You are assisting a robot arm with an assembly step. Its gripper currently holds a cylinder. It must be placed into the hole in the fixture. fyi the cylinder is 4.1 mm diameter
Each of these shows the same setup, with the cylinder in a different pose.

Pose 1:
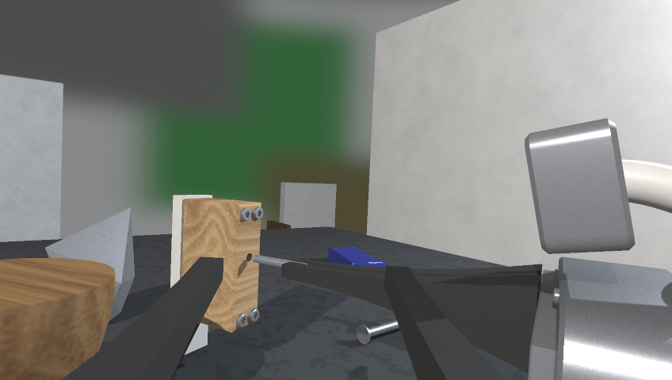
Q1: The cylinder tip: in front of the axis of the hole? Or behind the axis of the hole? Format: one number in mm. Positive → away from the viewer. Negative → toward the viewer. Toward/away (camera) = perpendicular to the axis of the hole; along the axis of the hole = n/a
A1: 0

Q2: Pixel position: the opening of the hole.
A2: [249, 257]

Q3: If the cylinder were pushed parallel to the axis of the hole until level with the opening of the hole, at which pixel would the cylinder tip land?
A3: [249, 257]

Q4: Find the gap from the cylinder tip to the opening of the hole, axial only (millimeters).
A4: 4 mm

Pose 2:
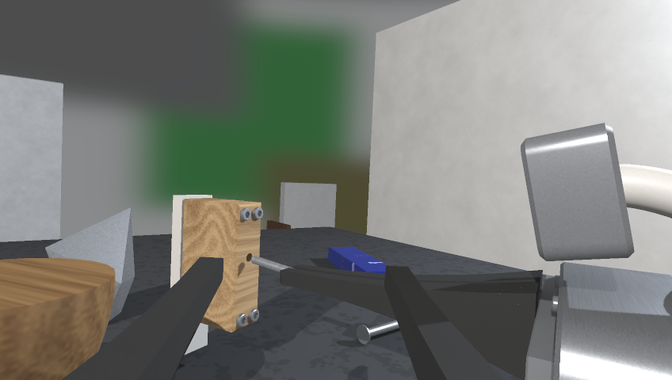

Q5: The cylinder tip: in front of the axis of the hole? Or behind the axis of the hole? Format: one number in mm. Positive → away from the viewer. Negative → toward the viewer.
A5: -2

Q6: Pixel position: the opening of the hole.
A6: [249, 257]

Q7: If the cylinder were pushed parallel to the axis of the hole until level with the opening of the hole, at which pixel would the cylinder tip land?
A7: [247, 258]

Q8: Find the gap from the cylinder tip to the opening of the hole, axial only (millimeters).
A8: 4 mm

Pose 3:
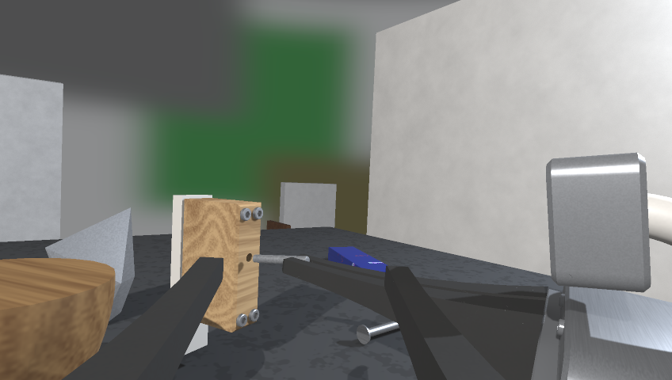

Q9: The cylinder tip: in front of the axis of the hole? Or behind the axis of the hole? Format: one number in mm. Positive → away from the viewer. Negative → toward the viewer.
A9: -2

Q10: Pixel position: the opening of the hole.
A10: [249, 257]

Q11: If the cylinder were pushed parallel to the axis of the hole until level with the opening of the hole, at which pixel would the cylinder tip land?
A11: [247, 257]

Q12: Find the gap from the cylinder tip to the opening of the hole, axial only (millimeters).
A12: 5 mm

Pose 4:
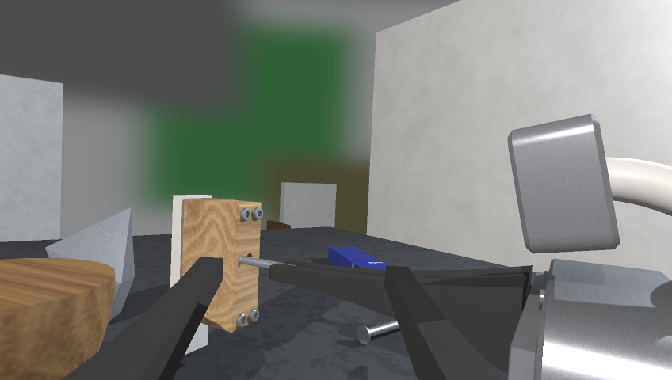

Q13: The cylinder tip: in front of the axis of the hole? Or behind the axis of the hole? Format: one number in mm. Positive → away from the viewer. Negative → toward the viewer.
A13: -6

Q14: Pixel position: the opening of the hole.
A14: [249, 257]

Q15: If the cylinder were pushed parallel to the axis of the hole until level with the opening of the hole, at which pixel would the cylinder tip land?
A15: [241, 259]

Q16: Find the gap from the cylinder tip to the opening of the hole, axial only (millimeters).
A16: 0 mm

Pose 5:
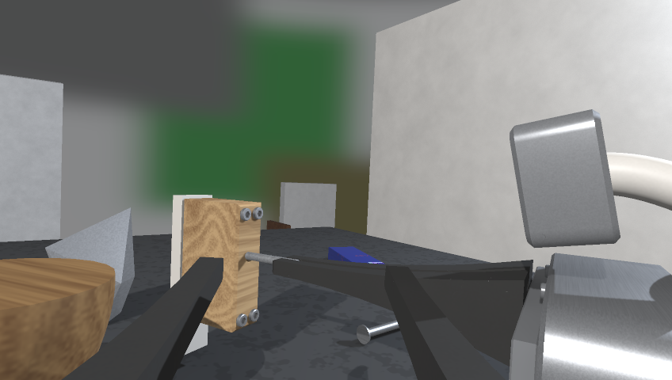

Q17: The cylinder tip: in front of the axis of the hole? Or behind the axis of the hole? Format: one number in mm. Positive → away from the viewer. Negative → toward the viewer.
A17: -2

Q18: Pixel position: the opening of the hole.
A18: [249, 257]

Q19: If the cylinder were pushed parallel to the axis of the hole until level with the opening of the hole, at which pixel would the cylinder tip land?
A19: [246, 255]

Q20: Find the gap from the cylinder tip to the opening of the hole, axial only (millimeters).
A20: 0 mm

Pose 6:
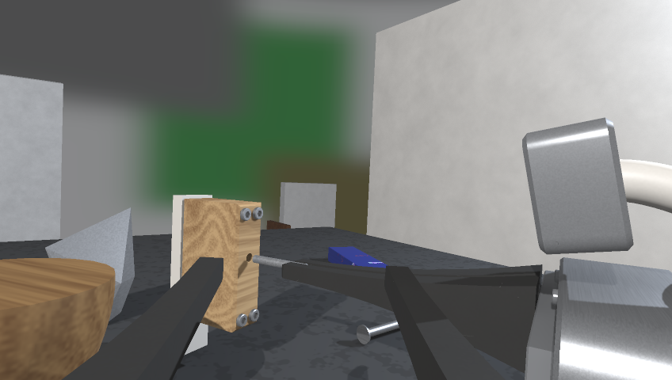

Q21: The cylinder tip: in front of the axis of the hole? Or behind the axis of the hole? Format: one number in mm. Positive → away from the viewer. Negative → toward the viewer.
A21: 0

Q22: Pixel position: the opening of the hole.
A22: [249, 257]

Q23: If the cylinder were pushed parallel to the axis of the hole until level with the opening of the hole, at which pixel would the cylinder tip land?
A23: [249, 257]

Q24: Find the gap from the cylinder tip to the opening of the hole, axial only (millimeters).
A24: 4 mm

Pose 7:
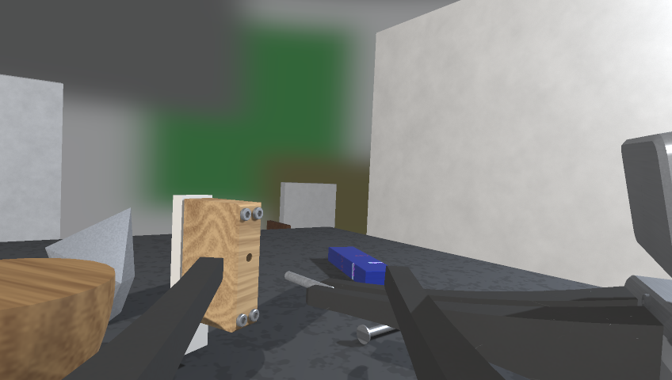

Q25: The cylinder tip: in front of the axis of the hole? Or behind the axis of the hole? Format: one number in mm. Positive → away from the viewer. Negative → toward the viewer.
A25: -10

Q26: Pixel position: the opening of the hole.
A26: [249, 257]

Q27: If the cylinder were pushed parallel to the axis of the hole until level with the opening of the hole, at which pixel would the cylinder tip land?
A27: [235, 264]

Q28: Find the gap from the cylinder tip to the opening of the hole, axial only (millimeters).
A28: 33 mm

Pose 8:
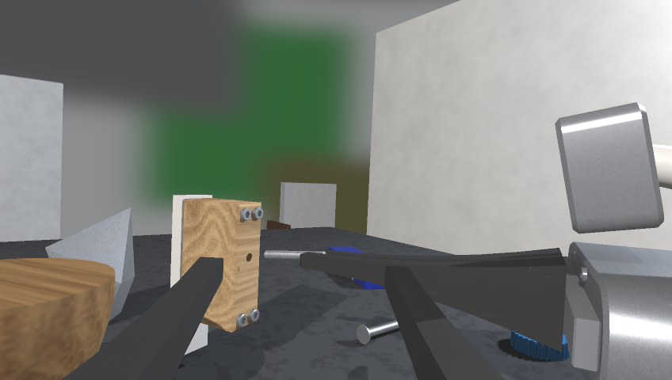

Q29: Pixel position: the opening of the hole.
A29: [249, 257]

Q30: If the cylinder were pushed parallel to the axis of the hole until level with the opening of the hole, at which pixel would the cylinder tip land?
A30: [249, 251]

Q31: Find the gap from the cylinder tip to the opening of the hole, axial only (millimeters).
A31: 11 mm
